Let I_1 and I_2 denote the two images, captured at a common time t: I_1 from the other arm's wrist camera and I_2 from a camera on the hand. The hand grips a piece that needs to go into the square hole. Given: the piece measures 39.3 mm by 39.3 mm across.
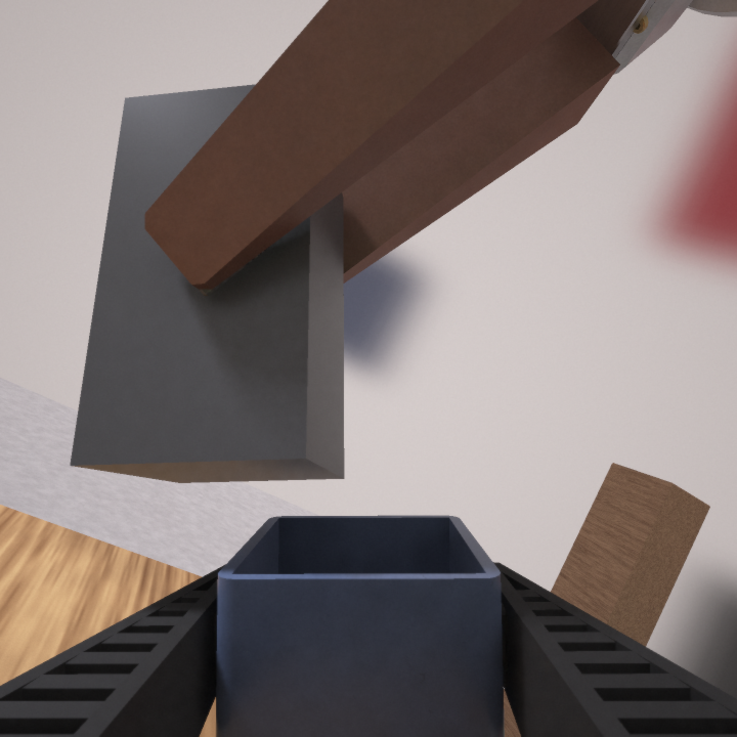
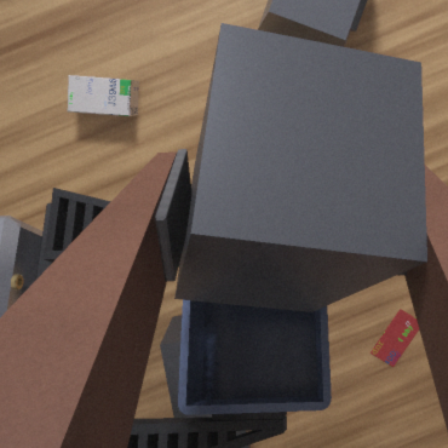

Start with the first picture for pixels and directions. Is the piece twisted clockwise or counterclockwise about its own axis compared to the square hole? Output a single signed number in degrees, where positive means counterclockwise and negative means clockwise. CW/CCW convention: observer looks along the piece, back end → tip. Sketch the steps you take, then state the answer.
Across its tip, its midline runs from [134, 476] to [328, 470]
Matched to the square hole, that would run from [130, 475] to [330, 471]
So it's rolled about 5° clockwise
So: -5
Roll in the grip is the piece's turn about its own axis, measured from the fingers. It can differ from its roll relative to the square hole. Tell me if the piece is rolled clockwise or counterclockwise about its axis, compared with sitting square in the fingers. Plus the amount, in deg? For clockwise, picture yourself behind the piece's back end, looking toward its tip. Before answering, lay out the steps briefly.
Across its tip, its midline runs from [134, 476] to [328, 470]
Square in the fingers, that would run from [130, 475] to [330, 471]
So it's rolled about 5° clockwise
So: clockwise, 5°
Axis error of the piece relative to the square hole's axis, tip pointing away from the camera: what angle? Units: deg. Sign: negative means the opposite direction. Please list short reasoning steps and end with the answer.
If it were straight, the piece would be seen about 83° from end-on
It's seen about 95° from end-on
Its back end leans 95 - 83 = 12° away from the camera, so its tip points toward the camera
So: -12
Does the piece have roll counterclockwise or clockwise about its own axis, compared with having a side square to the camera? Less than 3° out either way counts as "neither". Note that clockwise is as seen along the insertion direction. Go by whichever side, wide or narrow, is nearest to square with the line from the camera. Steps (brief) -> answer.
Across its tip, its midline runs from [134, 476] to [328, 470]
Square to the camera, that would run from [121, 472] to [328, 474]
So it's rolled about 21° clockwise
So: clockwise
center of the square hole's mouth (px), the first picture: [361, 540]
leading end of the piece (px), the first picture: [230, 473]
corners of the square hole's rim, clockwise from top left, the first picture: [278, 518], [449, 517], [486, 573], [231, 574]
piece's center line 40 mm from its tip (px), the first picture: [241, 287]
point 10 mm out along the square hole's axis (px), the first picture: [361, 488]
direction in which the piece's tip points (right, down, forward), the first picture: [0.02, 0.96, -0.29]
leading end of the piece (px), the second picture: [251, 237]
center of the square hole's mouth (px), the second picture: [255, 331]
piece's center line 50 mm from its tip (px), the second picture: [288, 183]
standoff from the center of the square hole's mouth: 13.0 mm
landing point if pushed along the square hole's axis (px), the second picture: [254, 246]
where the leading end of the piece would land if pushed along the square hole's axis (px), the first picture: [229, 541]
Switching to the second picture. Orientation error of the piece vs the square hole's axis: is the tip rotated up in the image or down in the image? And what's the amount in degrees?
down, 1°
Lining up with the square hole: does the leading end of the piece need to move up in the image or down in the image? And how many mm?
down, 25.8 mm
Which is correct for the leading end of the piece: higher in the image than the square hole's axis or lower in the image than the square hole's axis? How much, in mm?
higher, 25.8 mm
